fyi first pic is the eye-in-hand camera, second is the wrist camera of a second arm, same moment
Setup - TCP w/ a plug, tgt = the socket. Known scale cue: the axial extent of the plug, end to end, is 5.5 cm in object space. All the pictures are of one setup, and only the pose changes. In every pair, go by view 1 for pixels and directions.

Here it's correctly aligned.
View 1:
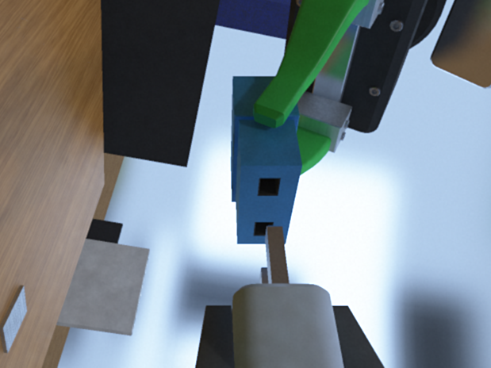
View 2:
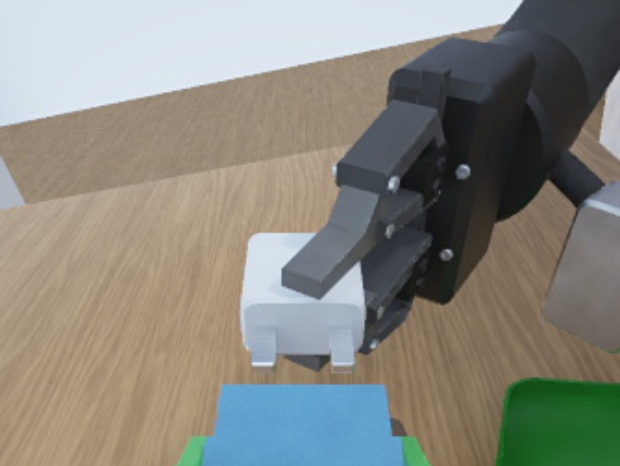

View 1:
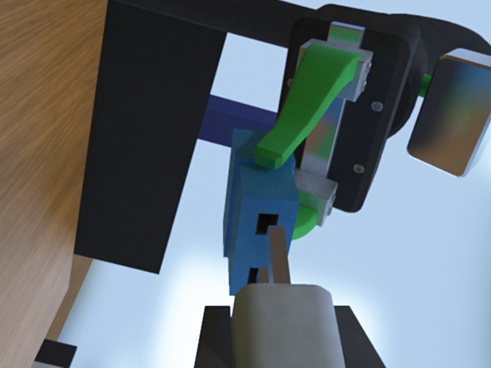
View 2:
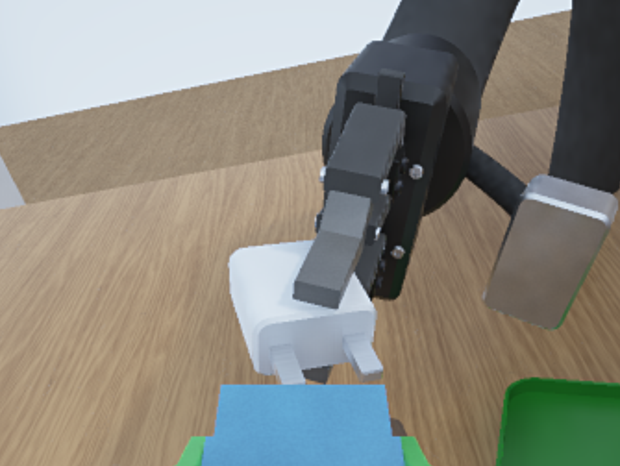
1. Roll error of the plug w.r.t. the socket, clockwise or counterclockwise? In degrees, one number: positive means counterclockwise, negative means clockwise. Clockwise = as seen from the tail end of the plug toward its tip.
+2
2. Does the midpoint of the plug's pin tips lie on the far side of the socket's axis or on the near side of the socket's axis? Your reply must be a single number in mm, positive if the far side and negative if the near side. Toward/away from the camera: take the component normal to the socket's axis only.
-8.2
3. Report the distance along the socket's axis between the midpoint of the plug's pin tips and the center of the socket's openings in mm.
8.5 mm

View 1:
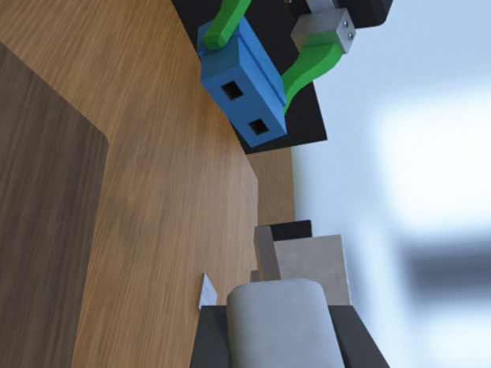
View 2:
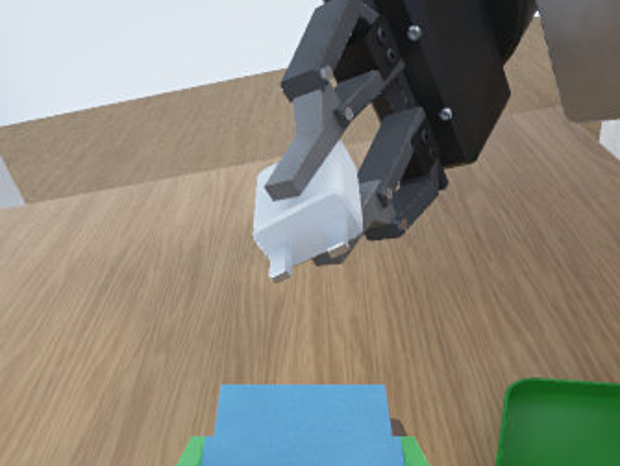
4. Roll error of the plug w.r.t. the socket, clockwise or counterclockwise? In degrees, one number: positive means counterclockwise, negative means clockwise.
-30
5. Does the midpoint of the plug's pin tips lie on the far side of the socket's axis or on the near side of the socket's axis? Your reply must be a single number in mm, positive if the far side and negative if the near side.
-2.4
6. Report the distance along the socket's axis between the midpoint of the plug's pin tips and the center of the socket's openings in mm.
63.1 mm

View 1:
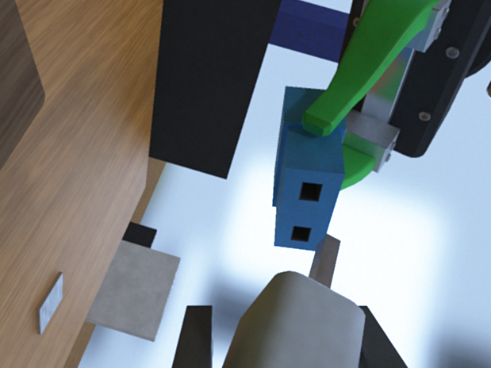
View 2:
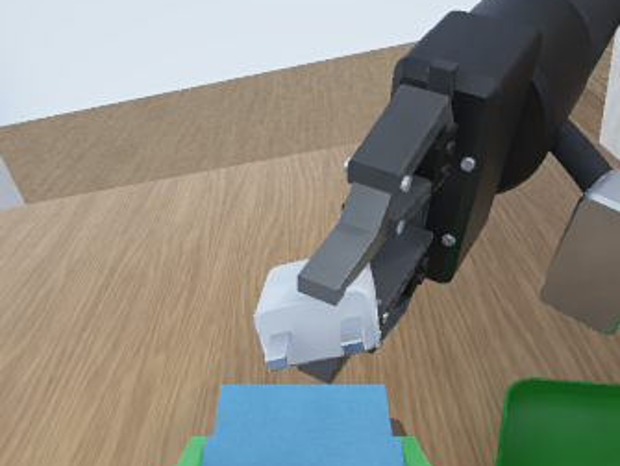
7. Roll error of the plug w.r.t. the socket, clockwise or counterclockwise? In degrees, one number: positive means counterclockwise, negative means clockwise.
-15
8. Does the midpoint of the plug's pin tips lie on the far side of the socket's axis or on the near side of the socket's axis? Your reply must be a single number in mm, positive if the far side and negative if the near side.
-3.0
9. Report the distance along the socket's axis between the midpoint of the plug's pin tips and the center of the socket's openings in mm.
18.3 mm
